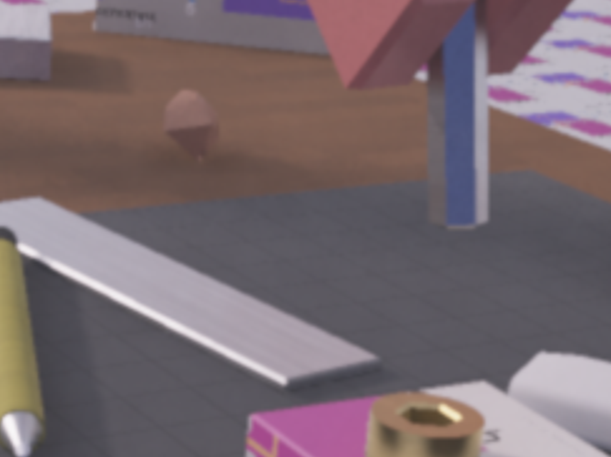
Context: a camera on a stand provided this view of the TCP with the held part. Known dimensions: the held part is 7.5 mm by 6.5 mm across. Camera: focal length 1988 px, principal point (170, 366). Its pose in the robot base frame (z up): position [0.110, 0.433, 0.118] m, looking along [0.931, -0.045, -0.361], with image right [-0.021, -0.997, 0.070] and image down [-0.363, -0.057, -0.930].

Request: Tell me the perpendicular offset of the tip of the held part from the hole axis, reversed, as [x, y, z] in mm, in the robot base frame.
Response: [-0.2, 0.9, 0.0]
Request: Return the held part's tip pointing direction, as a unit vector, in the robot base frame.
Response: [-0.13, -0.11, -0.99]
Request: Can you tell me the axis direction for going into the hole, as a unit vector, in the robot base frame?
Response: [0.00, 0.00, -1.00]
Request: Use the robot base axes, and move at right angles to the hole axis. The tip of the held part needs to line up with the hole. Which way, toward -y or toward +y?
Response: +y
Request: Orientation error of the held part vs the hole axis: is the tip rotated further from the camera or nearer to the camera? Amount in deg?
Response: Nearer, 6°
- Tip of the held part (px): (458, 224)
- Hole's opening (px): (427, 414)
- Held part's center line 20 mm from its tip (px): (456, 65)
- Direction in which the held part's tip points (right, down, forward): [0.05, 0.97, 0.24]
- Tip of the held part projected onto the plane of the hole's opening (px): (434, 414)
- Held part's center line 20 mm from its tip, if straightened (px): (478, 69)
